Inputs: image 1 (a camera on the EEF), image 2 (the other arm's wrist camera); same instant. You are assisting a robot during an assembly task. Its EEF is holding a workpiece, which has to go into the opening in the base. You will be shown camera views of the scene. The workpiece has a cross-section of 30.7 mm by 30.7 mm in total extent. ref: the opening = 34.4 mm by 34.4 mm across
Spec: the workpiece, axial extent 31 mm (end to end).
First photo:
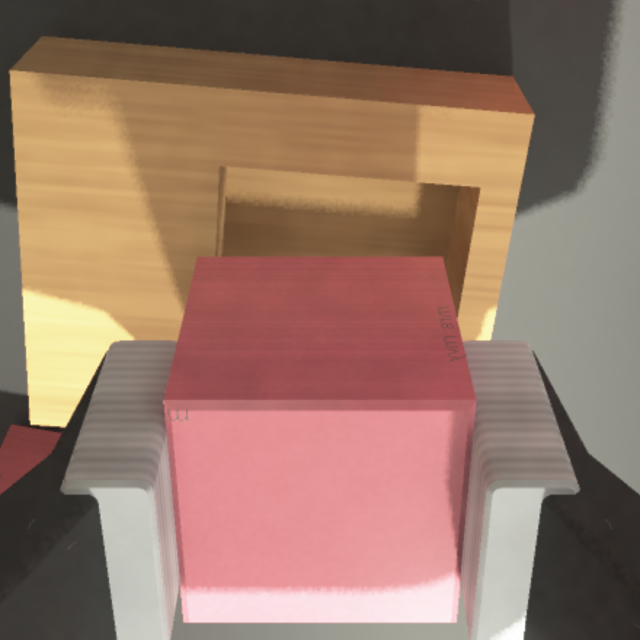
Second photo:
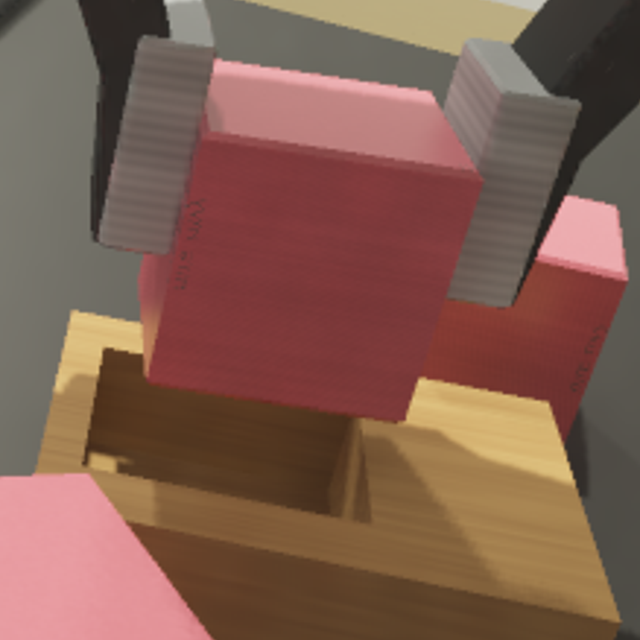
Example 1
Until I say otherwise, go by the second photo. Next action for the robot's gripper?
Turn the workpiece 5.0° clockwise, as seen from its tail end. Shift the workpiece 1.5 mm left and 5.3 mm toward the camera. Then slide it straight in.
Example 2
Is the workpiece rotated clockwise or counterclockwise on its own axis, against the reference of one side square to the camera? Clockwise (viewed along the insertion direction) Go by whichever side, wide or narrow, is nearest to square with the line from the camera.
Counterclockwise
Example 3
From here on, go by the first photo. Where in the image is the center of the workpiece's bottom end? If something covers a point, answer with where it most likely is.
(319, 356)
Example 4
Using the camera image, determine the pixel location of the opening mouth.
(338, 290)
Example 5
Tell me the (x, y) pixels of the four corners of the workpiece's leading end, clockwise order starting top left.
(204, 259), (435, 259), (424, 443), (215, 443)
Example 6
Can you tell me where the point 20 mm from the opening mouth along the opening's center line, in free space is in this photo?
(340, 372)
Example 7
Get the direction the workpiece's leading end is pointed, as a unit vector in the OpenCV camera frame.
[0.00, -0.46, 0.89]
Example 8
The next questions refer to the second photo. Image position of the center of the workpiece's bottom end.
(261, 351)
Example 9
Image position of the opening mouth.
(227, 429)
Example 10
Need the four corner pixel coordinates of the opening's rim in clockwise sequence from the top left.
(103, 346), (357, 396), (372, 525), (81, 466)
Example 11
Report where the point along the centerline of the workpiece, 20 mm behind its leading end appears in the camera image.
(301, 202)
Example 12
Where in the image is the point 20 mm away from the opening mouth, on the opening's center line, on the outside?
(267, 284)
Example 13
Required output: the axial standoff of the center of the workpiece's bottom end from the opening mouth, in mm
8.9 mm
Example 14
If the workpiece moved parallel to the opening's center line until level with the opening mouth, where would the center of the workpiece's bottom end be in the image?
(244, 414)
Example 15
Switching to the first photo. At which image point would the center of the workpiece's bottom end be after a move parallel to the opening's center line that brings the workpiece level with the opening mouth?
(320, 320)
